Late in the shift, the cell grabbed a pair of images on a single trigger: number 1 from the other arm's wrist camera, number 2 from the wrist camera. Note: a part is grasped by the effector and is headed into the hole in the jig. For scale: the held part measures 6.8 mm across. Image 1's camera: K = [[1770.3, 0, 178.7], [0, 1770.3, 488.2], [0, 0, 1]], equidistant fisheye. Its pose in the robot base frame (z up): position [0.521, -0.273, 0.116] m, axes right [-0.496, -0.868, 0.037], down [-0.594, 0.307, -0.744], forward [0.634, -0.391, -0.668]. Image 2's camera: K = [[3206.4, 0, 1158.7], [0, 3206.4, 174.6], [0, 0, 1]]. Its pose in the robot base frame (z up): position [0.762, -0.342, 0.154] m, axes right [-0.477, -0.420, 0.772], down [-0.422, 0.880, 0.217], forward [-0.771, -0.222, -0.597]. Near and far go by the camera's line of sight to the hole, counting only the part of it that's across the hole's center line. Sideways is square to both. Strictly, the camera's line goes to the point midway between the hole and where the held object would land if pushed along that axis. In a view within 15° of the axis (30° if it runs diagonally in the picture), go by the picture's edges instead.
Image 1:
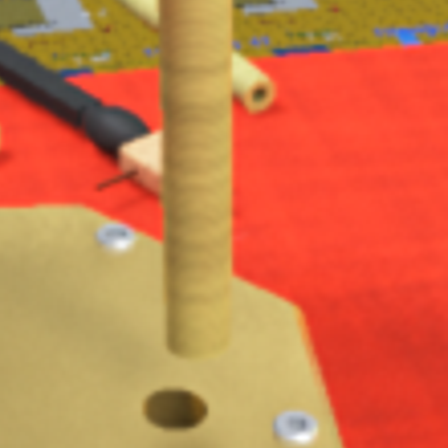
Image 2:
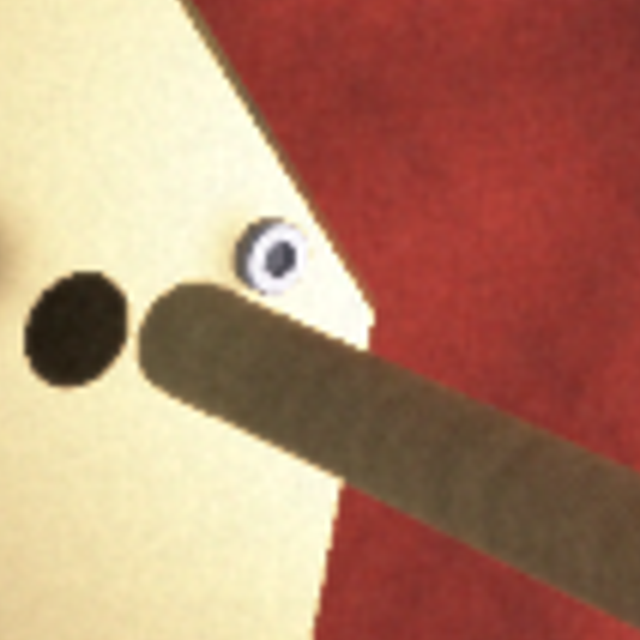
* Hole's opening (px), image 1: [174, 409]
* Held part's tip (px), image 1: [197, 341]
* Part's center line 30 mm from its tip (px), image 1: [195, 82]
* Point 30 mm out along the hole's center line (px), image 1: [186, 167]
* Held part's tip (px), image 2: [190, 338]
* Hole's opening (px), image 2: [77, 329]
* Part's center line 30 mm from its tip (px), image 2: [512, 490]
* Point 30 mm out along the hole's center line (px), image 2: [405, 471]
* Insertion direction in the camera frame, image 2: [-0.77, -0.22, 0.60]
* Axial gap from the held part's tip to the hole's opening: 0.87 cm
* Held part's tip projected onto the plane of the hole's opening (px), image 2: [101, 300]
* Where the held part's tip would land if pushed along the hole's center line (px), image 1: [194, 406]

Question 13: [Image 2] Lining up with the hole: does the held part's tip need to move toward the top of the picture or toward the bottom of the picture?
Down

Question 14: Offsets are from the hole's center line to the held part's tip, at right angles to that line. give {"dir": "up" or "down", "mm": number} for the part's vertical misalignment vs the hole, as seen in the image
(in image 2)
{"dir": "up", "mm": 2.1}

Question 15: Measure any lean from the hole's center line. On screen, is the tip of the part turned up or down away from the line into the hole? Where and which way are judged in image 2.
up

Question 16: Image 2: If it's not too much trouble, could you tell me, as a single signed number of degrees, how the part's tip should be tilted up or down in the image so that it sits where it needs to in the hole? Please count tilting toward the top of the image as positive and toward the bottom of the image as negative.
-1.5°

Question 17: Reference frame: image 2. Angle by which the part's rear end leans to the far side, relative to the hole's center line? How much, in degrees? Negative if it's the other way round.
-2.9

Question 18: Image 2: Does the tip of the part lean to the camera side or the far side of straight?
It leans to the far side, by 2.9°.

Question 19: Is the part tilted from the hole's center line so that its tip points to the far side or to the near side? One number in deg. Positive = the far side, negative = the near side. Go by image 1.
-1.4
